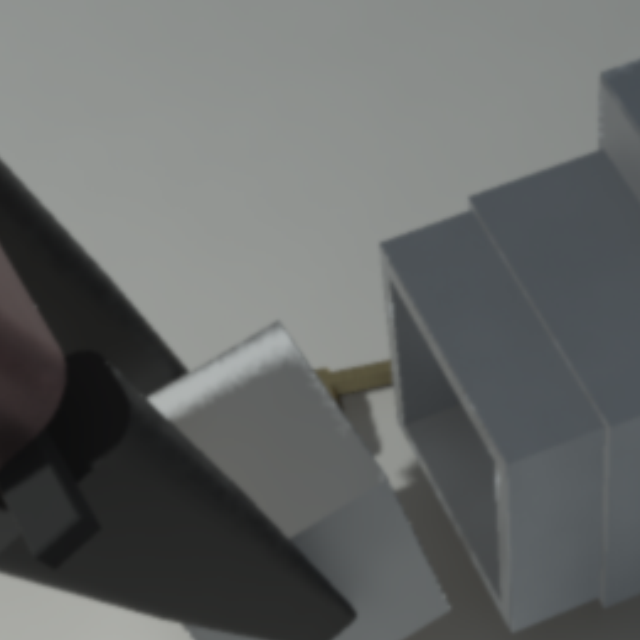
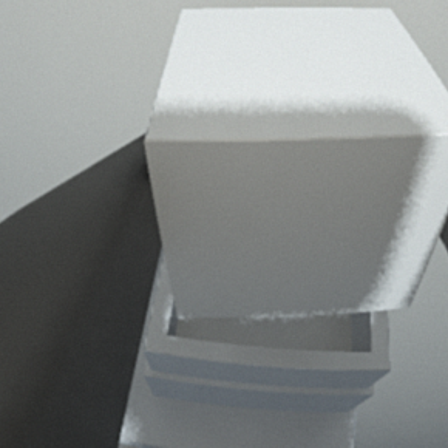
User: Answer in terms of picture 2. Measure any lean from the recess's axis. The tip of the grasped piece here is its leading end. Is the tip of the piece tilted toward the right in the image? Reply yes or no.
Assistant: yes

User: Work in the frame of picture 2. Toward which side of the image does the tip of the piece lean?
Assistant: Right

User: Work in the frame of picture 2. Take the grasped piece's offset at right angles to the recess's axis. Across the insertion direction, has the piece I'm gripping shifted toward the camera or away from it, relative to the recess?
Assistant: It has shifted toward the camera.

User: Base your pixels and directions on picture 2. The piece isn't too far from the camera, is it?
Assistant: No, it isn't.

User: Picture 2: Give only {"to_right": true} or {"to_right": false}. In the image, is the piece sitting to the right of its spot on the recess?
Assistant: {"to_right": true}

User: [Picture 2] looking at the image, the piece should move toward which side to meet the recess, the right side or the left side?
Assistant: the left side

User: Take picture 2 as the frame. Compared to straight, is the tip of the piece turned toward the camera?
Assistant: Yes

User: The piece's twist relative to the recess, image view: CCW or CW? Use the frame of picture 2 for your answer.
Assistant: CCW

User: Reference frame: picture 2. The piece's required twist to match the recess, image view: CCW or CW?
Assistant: CW
